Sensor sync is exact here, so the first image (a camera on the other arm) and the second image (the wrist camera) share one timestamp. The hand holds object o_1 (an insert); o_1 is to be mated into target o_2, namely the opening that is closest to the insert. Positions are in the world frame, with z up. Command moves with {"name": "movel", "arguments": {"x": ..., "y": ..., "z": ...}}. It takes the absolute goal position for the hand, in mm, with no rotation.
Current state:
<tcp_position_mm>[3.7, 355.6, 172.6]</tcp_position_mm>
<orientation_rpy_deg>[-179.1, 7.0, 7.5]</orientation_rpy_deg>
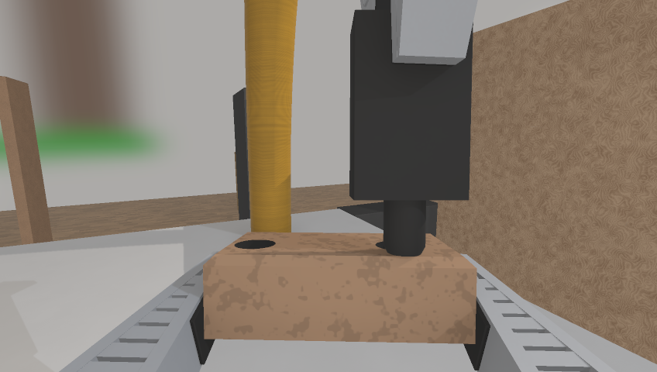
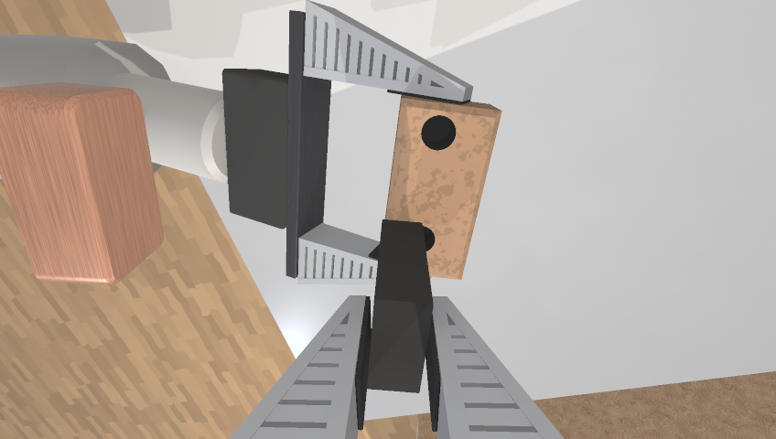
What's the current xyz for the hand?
[3.7, 355.6, 172.6]
